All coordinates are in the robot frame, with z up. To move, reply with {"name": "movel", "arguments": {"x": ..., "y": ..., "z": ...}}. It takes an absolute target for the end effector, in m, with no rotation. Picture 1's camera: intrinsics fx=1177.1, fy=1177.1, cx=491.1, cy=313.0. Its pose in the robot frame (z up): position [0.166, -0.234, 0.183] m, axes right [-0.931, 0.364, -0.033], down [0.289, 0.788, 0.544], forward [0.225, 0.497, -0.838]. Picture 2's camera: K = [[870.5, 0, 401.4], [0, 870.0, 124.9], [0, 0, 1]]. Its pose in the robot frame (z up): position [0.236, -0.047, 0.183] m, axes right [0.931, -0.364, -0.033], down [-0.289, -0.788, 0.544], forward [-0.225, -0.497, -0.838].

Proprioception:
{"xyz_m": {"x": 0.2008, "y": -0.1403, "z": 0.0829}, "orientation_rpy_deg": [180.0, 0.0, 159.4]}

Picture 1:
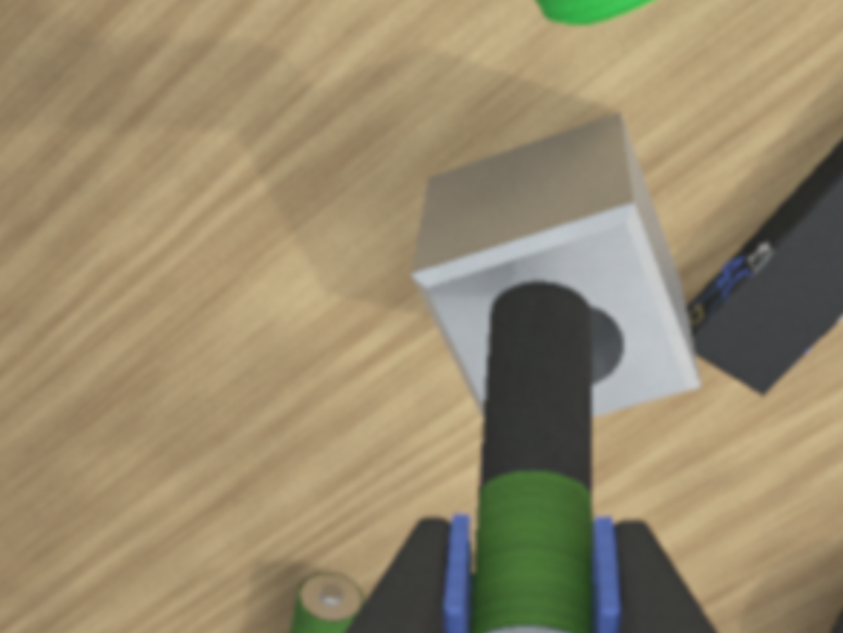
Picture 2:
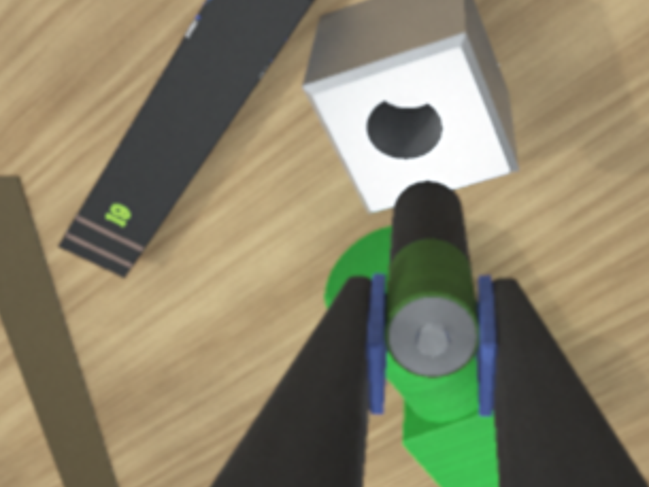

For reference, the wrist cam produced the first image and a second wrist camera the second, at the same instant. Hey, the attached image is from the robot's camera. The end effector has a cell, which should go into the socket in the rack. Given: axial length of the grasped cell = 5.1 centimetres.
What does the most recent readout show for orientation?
[180.0, 0.0, 159.4]
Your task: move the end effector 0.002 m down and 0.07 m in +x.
{"name": "movel", "arguments": {"x": 0.2708, "y": -0.1403, "z": 0.0809}}
